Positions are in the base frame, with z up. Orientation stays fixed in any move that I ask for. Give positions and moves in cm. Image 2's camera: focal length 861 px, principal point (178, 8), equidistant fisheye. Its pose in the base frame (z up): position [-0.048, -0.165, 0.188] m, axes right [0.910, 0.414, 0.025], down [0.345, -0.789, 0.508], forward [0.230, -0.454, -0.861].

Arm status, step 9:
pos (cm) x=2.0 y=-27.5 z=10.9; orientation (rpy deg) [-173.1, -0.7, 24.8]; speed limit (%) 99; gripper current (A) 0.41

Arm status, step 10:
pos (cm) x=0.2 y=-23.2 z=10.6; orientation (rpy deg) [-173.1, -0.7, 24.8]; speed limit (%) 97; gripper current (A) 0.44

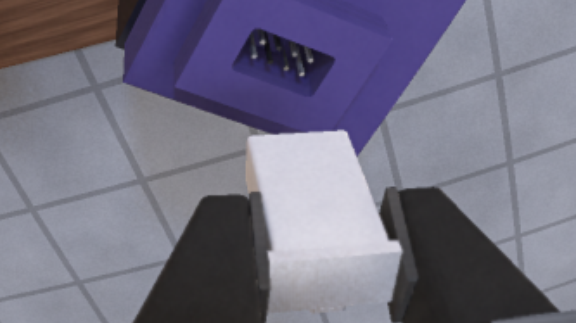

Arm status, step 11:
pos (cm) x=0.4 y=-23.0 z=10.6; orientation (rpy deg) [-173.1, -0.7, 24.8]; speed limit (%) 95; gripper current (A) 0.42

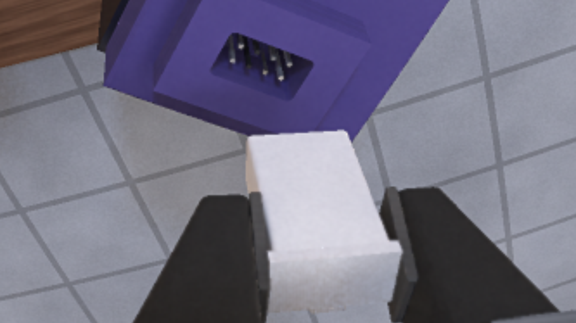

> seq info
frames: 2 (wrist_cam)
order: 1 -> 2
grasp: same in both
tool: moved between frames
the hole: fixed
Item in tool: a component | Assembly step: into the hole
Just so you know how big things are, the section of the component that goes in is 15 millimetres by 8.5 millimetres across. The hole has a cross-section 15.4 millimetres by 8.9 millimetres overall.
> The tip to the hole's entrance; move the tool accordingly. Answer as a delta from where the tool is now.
x=-0.5 y=0.2 z=-1.8
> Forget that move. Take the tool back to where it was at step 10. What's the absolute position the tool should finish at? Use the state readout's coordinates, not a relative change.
x=0.2 y=-23.2 z=10.6
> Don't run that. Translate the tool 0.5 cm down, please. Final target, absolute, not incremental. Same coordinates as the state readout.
x=0.4 y=-23.0 z=10.1
